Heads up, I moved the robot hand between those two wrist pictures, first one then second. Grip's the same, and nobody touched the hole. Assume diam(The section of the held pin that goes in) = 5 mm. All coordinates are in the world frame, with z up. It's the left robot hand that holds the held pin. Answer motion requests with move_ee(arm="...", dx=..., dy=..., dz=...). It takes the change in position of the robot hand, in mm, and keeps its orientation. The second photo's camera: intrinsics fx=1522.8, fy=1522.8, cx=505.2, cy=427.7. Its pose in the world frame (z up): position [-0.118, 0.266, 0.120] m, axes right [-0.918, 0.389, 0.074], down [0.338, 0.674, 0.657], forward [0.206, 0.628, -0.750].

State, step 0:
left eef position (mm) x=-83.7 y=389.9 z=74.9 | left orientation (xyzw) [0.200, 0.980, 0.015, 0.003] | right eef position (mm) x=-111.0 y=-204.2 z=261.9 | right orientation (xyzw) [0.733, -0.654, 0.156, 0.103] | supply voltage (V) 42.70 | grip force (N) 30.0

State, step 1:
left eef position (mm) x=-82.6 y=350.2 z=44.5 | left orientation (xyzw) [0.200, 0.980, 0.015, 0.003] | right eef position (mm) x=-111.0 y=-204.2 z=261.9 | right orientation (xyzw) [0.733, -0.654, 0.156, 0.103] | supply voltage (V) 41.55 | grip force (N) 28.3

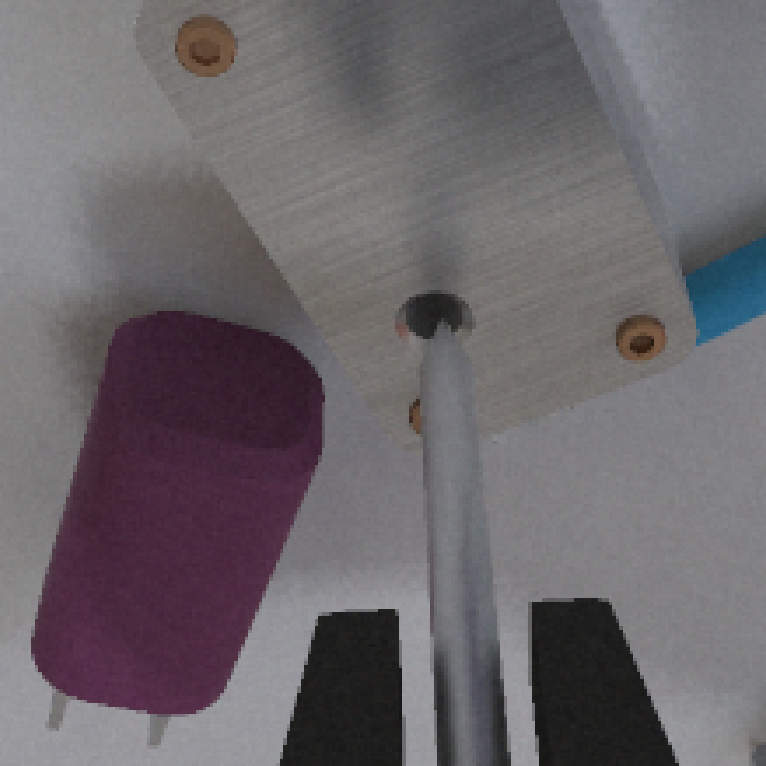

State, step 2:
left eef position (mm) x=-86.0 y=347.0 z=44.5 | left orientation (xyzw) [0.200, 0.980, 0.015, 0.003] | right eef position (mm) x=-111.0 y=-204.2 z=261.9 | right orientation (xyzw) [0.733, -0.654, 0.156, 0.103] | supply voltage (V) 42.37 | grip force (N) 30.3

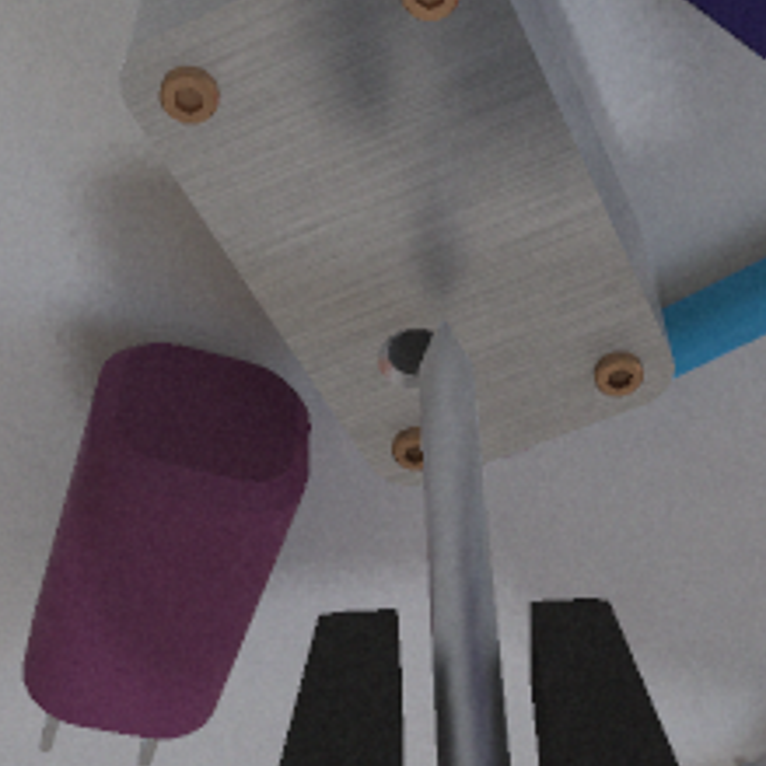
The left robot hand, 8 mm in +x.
move_ee(arm="left", dx=8.0, dy=0.0, dz=0.0)

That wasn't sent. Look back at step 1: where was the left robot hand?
x=-82.6 y=350.2 z=44.5
